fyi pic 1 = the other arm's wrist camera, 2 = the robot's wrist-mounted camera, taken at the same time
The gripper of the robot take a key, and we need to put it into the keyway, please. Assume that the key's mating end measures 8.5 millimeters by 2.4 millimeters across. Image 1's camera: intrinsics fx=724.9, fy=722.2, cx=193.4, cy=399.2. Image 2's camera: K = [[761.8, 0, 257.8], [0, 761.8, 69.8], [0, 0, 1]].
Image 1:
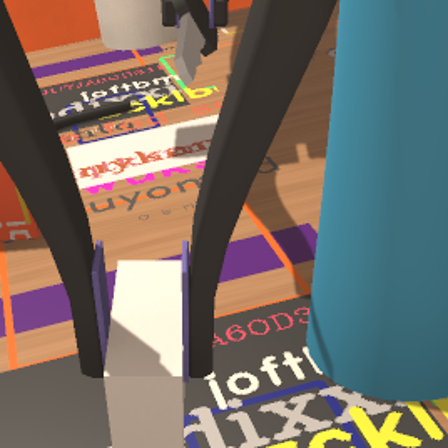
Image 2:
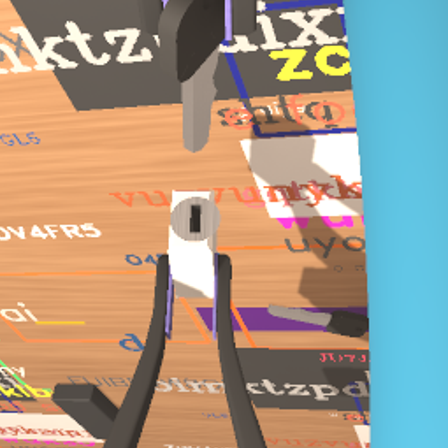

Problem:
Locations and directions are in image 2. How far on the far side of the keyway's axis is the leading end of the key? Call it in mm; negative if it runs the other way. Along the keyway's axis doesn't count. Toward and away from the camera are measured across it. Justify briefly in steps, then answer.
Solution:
Image 2: leading end at (200, 142), keyway at (195, 218)
Image 1: leading end at (186, 79), keyway at (158, 298)
Let g be the gap along the axis, d the offset away from image 2's camera, and s the offset to the right in image 2
s ≈ 2.9 mm
In image 2 it looks 15.4 mm out along the axis: 0.48 g + 0.88 d - 0.01 s = 15.4
In image 1 it looks 53.5 mm out along the axis: 0.61 g - 0.79 d - 0.04 s = 53.5
Solving: g = 64.8 mm, d = -17.8 mm
So: -17.8
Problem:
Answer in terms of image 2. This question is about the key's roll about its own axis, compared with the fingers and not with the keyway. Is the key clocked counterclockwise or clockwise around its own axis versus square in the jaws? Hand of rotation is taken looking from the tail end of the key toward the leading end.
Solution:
Clockwise
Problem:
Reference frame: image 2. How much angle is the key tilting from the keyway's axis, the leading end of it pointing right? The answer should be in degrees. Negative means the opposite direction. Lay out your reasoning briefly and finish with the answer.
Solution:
Leading end at (200, 142)
30 mm back along its center line: (200, 54)
If it were straight, that would be at (192, 48)
The difference has a component of 8.1 px right
At about 5.63 px/mm, that's 8.1 / 5.63 = 1.4 mm
Its tail end leans asin(1.4 / 30) = 3° that way, so its leading end points left
So: -3
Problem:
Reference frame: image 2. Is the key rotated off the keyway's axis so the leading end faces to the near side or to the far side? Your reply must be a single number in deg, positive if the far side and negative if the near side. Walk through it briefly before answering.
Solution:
Leading end at (200, 142)
30 mm back along its center line: (200, 54)
If it were straight, that would be at (192, 48)
The difference has a component of 6.4 px to the near side
At about 4.22 px/mm, that's 6.4 / 4.22 = 1.5 mm
Its tail end leans asin(1.5 / 30) = 3° that way, so its leading end points to the far side
So: 3
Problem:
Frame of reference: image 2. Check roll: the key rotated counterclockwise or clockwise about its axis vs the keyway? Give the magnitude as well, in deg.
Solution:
Clockwise, 32 deg
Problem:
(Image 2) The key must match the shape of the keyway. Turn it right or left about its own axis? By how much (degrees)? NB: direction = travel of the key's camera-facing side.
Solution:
Right, 32 deg
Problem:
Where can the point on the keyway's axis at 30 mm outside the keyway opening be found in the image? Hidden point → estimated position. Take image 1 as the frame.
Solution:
(163, 217)
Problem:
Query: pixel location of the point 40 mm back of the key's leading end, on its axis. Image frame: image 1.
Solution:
(195, 15)
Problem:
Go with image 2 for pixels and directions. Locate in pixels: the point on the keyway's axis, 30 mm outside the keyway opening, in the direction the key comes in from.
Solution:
(189, 162)
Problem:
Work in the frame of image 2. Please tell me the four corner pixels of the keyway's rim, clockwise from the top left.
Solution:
(190, 205), (201, 205), (199, 233), (189, 233)
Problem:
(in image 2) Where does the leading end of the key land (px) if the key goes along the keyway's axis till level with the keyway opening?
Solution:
(211, 275)
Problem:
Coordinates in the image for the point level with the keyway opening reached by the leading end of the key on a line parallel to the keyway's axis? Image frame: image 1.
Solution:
(184, 222)
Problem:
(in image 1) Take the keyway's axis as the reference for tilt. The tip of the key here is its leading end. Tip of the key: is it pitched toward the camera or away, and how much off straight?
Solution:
Away, 3°
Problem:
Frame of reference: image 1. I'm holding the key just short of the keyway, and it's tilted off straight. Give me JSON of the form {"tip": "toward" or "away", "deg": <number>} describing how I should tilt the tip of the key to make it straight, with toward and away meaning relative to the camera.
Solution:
{"tip": "toward", "deg": 3}
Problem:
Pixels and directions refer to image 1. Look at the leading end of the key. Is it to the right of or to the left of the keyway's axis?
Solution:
Right
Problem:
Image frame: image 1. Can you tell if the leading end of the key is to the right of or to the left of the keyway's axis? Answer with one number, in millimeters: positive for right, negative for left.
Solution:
4.2
